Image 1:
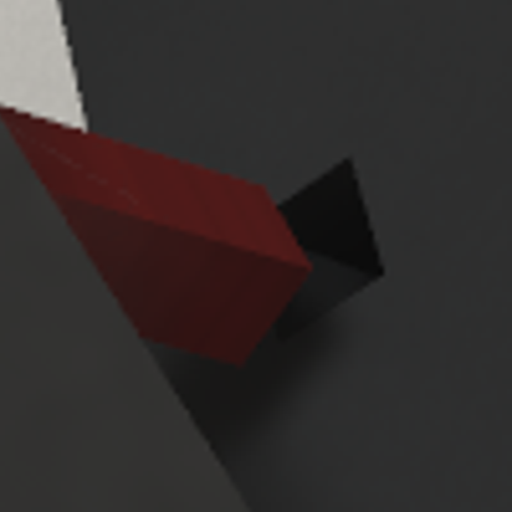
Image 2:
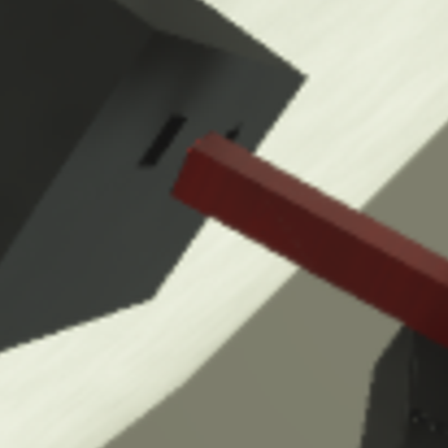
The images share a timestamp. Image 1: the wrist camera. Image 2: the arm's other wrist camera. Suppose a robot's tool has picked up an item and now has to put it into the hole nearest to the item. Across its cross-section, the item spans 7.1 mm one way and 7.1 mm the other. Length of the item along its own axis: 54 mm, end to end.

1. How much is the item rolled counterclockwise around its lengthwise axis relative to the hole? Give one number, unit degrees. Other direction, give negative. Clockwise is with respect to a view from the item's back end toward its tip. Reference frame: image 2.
+16.7
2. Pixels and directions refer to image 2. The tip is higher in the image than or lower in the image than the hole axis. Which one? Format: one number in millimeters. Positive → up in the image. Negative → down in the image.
0.0
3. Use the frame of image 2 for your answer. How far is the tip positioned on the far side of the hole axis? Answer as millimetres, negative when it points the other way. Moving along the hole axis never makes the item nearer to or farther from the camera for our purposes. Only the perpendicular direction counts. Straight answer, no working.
-3.2
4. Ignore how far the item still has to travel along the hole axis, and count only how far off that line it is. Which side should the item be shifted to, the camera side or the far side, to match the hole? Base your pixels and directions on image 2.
The far side, 3.2 mm.
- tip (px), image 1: (255, 276)
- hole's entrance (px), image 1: (314, 249)
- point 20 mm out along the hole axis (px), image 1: (53, 144)
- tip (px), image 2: (190, 162)
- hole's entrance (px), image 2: (162, 142)
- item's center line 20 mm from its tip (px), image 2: (333, 240)
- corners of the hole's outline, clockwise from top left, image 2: (171, 115), (189, 117), (154, 167), (135, 168)
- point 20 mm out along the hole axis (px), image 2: (288, 236)
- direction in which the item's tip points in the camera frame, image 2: [-0.88, -0.48, 0.00]
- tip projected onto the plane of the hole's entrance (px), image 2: (157, 138)
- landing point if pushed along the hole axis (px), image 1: (320, 301)
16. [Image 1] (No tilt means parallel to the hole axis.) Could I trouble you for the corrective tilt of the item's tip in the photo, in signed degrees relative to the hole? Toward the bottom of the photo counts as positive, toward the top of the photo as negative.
+4.1°
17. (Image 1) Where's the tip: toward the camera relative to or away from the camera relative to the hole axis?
toward
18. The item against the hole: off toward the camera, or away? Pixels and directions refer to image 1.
toward the camera
